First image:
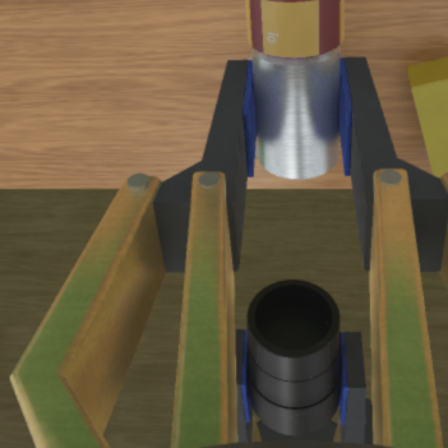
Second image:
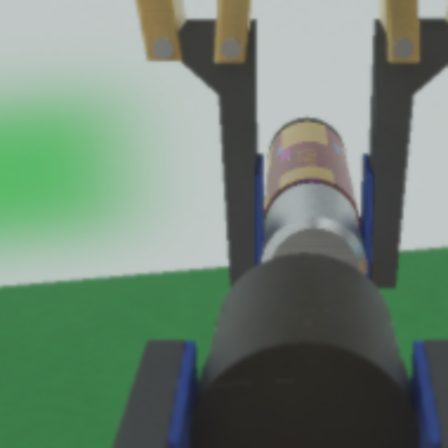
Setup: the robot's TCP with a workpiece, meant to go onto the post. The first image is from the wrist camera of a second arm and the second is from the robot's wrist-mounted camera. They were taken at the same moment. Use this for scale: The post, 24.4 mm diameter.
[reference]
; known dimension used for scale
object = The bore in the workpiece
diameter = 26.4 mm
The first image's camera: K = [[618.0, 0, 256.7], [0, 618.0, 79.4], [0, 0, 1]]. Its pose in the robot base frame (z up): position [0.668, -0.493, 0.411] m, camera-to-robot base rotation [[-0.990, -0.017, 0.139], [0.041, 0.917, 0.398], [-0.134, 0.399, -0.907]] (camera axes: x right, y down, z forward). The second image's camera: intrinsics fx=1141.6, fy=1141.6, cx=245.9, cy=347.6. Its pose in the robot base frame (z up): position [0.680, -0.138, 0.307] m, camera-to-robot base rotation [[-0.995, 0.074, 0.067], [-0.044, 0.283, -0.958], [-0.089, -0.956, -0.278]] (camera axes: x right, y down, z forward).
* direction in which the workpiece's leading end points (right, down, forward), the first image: [-0.04, -0.86, -0.51]
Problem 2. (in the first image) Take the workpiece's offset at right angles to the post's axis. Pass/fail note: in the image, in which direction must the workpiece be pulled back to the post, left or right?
Right
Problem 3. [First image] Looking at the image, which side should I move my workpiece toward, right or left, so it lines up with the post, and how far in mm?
Right, 3.1 mm
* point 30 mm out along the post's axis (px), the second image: (316, 312)
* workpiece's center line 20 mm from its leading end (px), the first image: (294, 352)
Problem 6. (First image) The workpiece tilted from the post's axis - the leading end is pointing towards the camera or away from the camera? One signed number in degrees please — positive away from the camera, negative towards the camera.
-3
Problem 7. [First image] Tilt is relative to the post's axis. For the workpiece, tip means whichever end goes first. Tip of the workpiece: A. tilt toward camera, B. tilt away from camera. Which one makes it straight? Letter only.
B
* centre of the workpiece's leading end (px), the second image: (303, 336)
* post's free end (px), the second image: (314, 271)
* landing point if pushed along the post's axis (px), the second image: (301, 246)
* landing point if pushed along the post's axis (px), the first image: (288, 171)
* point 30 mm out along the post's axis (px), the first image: (300, 235)
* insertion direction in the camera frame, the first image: [-0.05, -0.89, -0.46]
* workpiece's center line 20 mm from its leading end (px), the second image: (303, 384)
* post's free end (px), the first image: (298, 159)
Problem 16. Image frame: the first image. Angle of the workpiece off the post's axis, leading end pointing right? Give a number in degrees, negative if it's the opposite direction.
0
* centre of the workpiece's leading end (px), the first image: (293, 315)
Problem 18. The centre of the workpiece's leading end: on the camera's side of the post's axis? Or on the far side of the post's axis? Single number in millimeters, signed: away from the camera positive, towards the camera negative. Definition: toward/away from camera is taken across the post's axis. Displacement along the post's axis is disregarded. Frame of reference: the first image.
-5.7
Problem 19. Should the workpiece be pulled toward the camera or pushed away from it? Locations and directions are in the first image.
pushed
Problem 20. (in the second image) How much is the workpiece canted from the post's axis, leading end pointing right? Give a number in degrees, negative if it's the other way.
1
